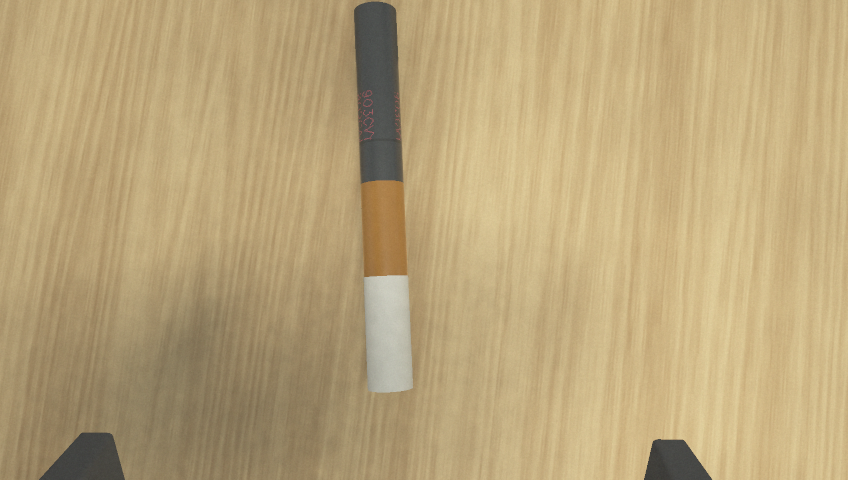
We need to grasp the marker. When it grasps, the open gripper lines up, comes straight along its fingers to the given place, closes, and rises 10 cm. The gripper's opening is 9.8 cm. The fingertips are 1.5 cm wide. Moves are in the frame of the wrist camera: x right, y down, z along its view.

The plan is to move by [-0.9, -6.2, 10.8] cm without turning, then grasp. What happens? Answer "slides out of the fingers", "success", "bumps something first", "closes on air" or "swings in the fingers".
success

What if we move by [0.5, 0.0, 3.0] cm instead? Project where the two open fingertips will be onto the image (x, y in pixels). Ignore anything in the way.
[205, 417] and [618, 422]

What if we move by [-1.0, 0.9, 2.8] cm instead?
[137, 458] and [557, 463]

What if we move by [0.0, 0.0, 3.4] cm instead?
[192, 410] and [593, 415]

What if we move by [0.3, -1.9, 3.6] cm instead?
[206, 330] and [601, 335]
